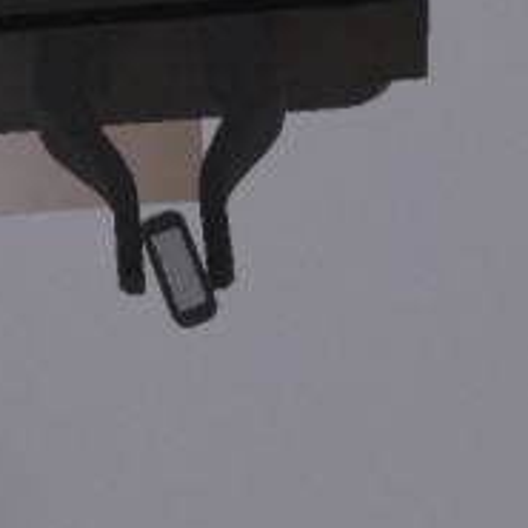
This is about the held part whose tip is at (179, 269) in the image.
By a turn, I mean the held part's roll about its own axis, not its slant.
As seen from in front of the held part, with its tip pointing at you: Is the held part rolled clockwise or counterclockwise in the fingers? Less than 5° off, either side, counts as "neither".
Counterclockwise
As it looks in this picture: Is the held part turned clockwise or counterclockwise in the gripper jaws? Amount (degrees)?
Counterclockwise, 17°
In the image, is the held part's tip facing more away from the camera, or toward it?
Toward
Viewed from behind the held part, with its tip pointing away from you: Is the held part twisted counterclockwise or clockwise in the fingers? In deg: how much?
Clockwise, 17°
